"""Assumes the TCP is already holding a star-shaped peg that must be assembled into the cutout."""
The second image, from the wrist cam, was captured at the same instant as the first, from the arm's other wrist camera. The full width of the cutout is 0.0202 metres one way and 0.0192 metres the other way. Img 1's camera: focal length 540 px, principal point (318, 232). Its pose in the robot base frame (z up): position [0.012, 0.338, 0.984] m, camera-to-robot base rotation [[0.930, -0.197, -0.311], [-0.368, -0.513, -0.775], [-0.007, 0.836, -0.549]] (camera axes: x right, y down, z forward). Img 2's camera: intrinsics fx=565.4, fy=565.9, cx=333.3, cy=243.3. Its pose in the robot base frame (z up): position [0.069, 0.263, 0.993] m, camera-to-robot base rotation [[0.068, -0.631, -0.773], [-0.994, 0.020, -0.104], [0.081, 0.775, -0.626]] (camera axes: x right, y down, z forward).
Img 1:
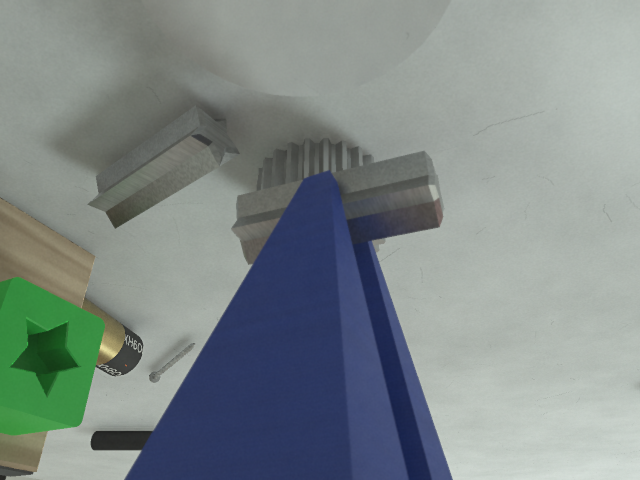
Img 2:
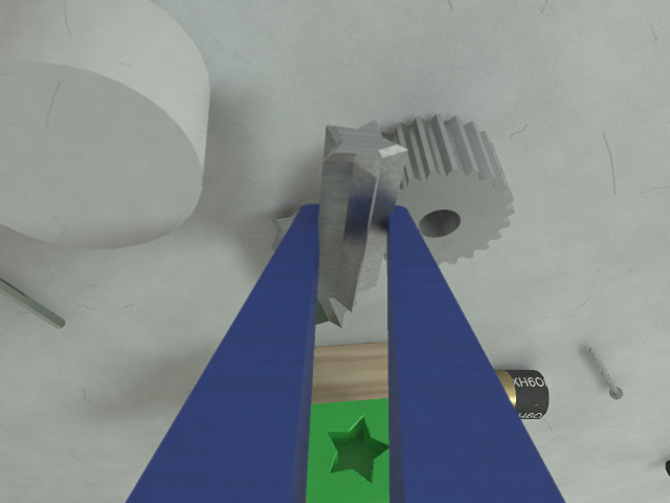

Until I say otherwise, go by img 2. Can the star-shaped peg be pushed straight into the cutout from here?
Not yet. Tilt the star-shaped peg's back end 5° left, pivoting on its leading end. Turn it 7° counterclockwise, as seen from its back end. Move the star-shaped peg 5.4 mm right and 18.5 mm closer to the camera. Then slide it straight in.
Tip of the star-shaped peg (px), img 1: (243, 231)
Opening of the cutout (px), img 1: (47, 353)
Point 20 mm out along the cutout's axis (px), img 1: (105, 340)
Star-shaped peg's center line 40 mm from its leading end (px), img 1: (412, 194)
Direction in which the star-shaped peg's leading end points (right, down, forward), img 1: [-0.93, 0.19, 0.30]
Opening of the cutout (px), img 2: (356, 449)
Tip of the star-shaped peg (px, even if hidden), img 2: (341, 285)
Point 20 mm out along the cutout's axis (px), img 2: (358, 424)
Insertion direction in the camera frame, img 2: [0.01, 0.63, 0.78]
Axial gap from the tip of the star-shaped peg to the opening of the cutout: 60.1 mm
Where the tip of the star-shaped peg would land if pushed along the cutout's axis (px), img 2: (340, 391)
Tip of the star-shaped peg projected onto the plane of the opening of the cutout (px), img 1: (58, 283)
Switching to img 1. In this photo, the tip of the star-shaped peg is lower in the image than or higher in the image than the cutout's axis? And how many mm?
Higher, 17.4 mm
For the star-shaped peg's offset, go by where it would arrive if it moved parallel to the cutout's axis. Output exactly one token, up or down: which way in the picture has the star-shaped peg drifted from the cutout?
up
